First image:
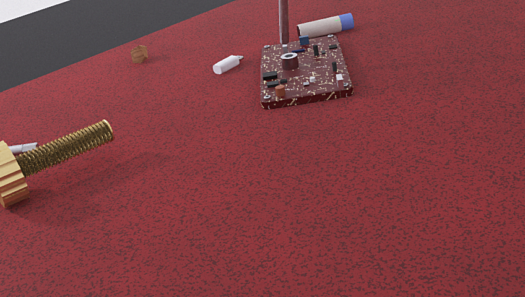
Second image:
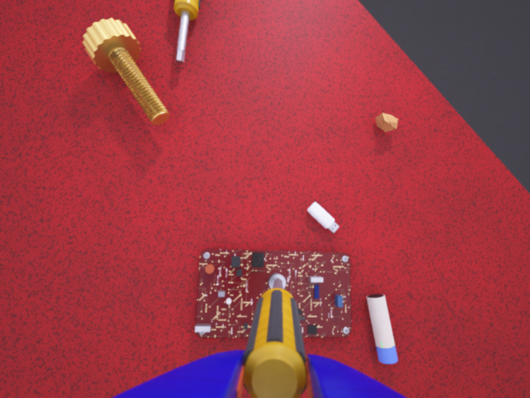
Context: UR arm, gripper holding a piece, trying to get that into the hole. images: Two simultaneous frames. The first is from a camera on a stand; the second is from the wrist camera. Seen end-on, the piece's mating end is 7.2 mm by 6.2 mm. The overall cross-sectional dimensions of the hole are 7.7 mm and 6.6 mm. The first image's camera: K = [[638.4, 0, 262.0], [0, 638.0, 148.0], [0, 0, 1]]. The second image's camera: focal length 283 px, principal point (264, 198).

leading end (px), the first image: (284, 42)
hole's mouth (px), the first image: (288, 55)
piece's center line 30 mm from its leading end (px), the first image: (283, 6)
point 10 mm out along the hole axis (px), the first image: (286, 43)
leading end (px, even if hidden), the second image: (277, 282)
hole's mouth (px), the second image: (277, 282)
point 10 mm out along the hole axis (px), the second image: (279, 284)
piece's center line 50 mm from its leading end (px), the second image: (277, 307)
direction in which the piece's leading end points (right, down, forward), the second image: [0.05, 0.03, 1.00]
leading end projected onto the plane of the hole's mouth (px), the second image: (275, 280)
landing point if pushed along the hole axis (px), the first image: (286, 56)
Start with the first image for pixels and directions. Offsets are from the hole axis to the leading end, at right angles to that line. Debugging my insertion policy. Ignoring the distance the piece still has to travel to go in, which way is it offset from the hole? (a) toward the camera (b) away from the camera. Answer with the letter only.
a
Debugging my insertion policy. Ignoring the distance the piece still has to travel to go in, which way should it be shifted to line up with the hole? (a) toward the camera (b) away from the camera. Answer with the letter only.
b
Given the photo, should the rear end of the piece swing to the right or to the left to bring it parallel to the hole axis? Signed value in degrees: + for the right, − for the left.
-7
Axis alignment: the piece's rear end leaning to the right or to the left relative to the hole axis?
right
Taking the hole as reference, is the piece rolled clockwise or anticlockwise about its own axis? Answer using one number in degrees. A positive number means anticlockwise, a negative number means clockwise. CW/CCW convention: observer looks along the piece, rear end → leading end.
-5
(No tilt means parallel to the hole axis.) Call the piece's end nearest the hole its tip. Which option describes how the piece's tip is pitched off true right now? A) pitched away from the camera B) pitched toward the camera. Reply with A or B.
A
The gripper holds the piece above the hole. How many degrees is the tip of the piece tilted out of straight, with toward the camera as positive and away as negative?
-10°
